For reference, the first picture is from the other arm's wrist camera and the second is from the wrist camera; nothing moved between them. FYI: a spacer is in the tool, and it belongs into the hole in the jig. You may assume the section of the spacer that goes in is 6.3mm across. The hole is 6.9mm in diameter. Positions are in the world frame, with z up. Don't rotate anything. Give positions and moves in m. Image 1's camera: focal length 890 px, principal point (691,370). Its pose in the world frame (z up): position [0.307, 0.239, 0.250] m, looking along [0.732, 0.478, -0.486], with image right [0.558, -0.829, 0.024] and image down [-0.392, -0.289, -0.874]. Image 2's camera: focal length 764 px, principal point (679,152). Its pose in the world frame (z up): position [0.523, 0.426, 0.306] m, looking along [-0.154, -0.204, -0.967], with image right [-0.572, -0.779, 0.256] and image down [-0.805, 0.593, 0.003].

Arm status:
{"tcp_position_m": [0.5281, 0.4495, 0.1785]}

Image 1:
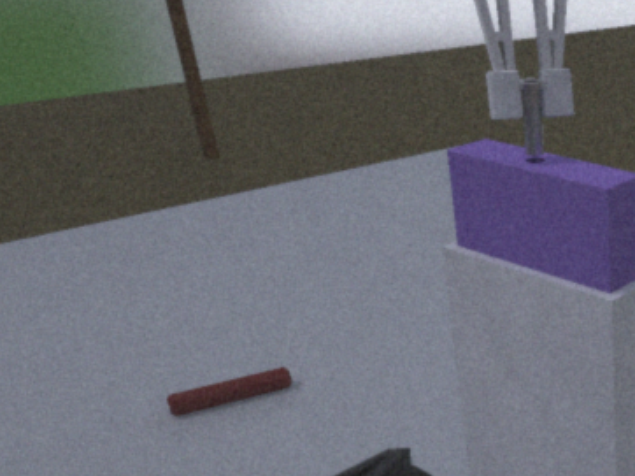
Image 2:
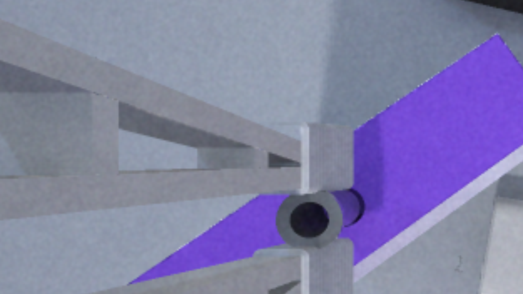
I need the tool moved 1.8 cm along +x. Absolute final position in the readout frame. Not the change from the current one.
[0.5461, 0.4495, 0.1785]
